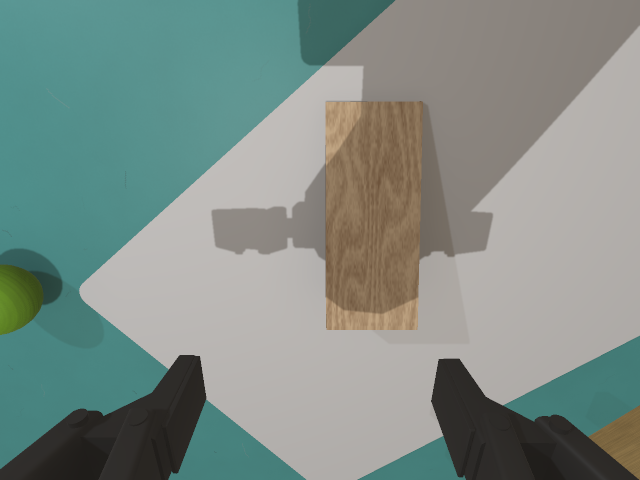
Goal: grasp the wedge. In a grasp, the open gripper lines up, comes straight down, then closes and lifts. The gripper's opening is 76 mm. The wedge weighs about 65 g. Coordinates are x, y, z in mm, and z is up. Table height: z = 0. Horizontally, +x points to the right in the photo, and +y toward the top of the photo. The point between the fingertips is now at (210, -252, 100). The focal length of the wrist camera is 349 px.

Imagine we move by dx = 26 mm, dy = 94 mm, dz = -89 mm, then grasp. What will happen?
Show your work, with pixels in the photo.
Open fingertips: (293, 74) and (459, 76)
Their height above the table: 11 mm
Way in: clear.
Between the pads: nothing. They close 27 mm to the side of it.
Answer: The fingers miss it, and close on air.

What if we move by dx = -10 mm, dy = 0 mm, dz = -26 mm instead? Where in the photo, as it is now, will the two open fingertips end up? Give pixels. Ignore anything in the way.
(199, 328) and (389, 330)

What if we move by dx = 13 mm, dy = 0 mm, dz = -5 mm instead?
(244, 366) and (467, 369)
